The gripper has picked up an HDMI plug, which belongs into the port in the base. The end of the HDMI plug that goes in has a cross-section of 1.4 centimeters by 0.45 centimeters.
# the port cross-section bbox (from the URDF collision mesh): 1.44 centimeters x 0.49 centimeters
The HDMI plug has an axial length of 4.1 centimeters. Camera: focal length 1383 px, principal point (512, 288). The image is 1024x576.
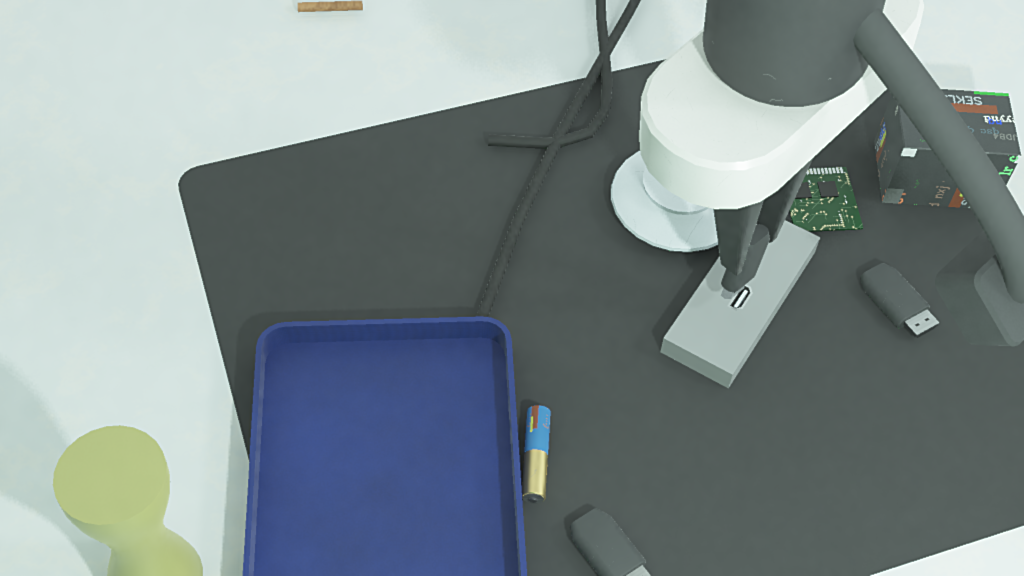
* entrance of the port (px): (741, 297)
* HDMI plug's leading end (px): (733, 291)
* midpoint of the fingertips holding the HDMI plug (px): (748, 252)
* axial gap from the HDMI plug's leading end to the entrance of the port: 11 mm
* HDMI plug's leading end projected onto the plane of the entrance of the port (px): (729, 304)
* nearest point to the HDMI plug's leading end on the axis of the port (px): (745, 284)
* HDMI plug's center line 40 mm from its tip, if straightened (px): (748, 239)
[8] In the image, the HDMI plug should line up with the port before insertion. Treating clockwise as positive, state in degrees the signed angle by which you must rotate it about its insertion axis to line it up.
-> -13°
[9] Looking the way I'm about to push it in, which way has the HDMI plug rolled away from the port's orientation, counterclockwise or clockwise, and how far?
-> Clockwise, 13°.
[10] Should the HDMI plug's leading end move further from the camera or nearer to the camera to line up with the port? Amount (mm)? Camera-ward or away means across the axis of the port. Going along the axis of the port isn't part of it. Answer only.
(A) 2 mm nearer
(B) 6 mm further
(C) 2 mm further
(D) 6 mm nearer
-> B
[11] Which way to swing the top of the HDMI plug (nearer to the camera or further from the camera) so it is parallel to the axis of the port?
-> nearer
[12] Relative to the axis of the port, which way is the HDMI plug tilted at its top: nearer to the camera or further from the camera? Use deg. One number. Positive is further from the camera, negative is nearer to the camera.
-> 5
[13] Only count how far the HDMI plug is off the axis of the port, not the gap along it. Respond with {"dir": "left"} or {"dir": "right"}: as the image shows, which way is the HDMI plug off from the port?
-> {"dir": "left"}
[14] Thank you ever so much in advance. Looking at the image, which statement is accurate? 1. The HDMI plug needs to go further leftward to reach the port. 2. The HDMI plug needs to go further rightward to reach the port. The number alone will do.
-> 2
